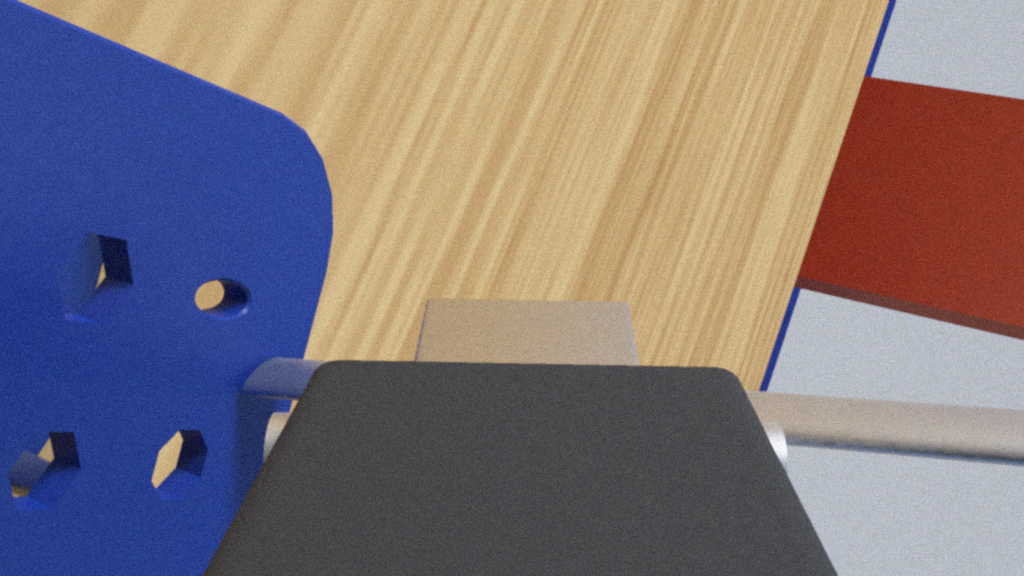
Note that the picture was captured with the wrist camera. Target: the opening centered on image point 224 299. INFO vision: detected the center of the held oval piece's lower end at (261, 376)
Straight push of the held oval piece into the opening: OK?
No. Swing the held oval piece's rear end 11° down in the image and 3° farther from the camera, pivoting on its tip. Roll it 31° clockwise, as seen from its rear end. Shift the held oval piece 6.3 mm up in the image and 9.4 mm closer to the camera. Then push it straight in.

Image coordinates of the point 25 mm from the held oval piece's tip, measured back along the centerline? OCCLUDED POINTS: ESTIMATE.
(469, 393)

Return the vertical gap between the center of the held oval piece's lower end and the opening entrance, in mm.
0.5

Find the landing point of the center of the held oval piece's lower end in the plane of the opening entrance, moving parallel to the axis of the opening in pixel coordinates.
(258, 375)
